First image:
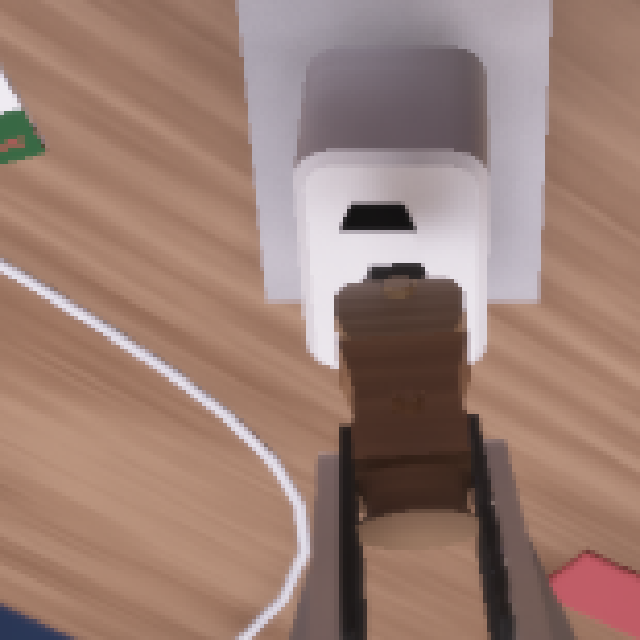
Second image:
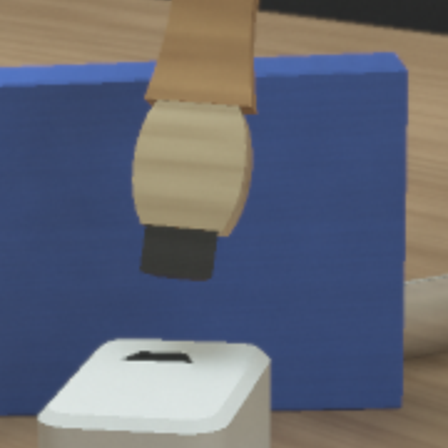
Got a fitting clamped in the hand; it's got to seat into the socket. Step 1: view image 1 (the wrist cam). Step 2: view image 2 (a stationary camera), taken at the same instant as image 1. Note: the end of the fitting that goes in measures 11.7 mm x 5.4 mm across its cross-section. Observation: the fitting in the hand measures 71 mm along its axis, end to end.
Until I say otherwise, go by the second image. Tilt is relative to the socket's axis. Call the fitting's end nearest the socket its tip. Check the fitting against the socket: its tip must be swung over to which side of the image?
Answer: Right
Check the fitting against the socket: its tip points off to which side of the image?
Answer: Left
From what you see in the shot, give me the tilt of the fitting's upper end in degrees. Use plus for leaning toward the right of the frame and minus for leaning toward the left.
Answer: 8°
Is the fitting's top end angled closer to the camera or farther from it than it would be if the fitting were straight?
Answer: It's angled farther from the camera.
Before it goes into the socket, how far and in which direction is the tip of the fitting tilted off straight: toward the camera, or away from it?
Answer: 20° toward the camera
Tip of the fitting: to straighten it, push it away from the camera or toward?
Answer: Away
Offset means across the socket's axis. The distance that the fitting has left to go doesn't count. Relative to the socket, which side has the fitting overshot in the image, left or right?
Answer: Right
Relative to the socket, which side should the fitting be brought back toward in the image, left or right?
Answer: Left
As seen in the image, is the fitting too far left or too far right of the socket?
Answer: Too far right
